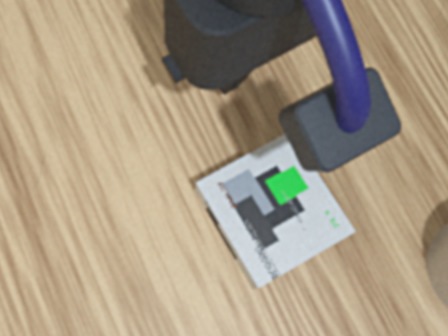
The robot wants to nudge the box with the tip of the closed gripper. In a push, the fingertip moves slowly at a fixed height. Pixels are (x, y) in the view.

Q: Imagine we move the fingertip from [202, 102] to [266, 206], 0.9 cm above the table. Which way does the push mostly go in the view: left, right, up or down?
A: down

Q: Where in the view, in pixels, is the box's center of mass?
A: [271, 210]

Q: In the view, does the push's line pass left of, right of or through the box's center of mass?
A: Through it

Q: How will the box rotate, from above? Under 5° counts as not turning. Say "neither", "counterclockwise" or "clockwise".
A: neither
